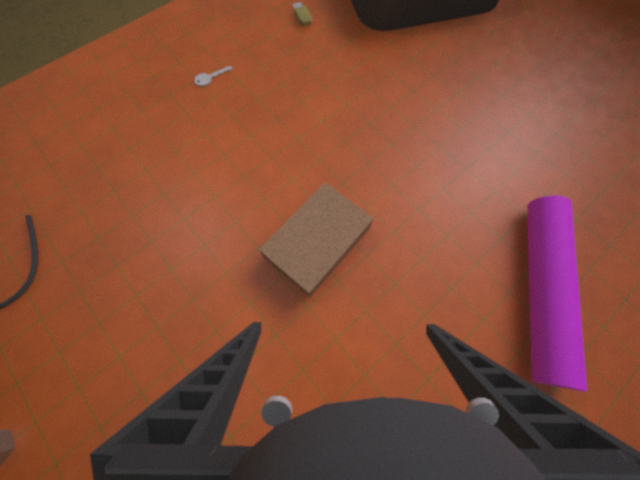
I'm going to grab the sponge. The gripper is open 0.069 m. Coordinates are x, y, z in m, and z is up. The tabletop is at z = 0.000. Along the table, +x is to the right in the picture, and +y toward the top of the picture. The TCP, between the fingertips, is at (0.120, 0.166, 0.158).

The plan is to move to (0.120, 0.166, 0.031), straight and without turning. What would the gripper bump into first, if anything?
Nothing

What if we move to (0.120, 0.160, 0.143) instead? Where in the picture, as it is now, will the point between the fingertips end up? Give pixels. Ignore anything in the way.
(341, 345)

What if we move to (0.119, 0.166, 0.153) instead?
(340, 328)

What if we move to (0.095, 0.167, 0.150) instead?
(287, 327)

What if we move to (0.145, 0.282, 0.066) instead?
(361, 191)

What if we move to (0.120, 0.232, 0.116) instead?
(335, 223)

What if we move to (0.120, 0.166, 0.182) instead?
(348, 322)

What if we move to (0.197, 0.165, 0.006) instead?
(418, 342)

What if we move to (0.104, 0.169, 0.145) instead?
(308, 323)
